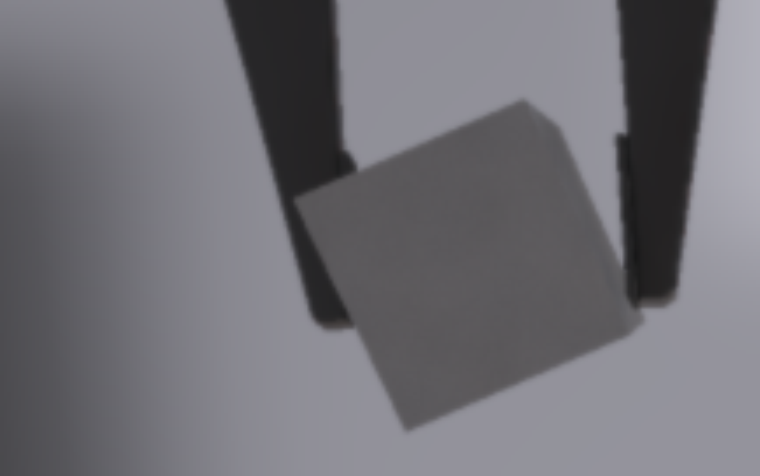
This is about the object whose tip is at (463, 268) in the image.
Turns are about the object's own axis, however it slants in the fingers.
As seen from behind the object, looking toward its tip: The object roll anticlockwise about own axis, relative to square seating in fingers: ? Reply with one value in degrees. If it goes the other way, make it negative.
-19.0

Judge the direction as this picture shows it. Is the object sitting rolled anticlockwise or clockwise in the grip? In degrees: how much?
Anticlockwise, 19.0 degrees
